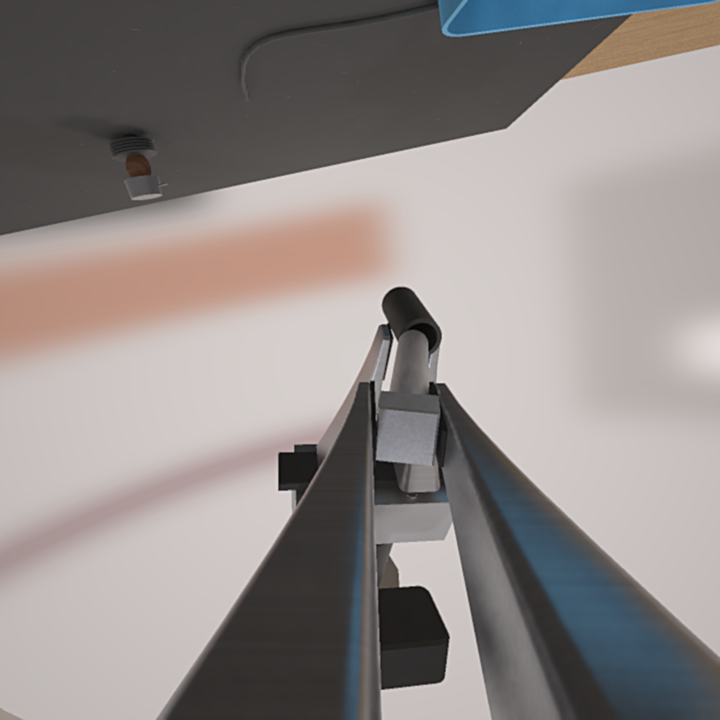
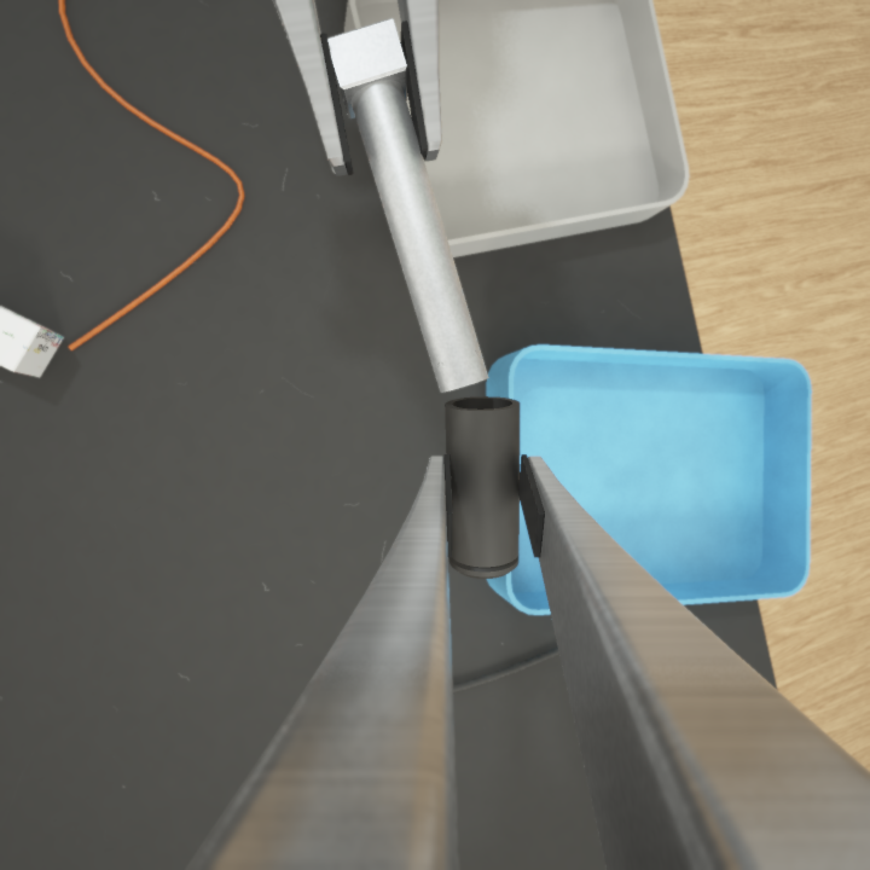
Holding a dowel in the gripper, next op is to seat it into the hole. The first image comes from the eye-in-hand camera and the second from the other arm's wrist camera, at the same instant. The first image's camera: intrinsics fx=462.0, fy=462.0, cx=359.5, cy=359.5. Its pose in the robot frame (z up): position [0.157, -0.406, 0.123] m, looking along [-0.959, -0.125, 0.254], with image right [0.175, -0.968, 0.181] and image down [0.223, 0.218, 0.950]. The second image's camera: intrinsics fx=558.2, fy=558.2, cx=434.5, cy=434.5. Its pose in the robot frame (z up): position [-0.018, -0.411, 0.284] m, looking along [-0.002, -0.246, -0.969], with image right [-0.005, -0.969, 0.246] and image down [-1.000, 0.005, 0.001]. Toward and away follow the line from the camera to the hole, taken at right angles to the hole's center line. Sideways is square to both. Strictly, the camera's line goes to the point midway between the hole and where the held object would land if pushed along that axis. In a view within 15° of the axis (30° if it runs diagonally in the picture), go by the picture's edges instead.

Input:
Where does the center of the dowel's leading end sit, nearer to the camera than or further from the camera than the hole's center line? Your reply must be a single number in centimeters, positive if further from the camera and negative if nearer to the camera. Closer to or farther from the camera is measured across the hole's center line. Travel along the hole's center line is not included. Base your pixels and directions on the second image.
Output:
-0.09
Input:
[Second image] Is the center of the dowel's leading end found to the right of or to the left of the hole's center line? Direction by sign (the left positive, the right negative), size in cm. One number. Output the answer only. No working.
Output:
+0.40
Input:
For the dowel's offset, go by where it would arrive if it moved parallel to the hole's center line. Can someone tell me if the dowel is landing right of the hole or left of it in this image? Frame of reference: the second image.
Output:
It's landing left of it.
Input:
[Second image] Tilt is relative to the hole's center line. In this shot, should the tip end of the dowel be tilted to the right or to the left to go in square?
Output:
It should be tilted to the left.
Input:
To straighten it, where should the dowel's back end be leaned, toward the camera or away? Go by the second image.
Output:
It should be leaned toward the camera.
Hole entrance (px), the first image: (420, 338)
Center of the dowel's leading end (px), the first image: (412, 344)
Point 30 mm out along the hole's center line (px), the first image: (443, 376)
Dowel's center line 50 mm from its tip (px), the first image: (409, 396)
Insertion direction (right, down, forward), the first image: [-0.13, -0.45, 0.88]
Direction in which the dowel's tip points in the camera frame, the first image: [0.13, -0.32, 0.94]
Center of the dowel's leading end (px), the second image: (464, 385)
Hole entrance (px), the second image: (482, 403)
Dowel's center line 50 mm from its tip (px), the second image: (396, 159)
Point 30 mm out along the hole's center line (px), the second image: (481, 264)
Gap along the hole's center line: 0.43 cm
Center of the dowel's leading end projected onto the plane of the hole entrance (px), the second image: (464, 404)
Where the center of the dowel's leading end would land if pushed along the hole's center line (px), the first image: (410, 339)
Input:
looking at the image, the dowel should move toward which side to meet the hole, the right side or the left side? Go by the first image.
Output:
the right side
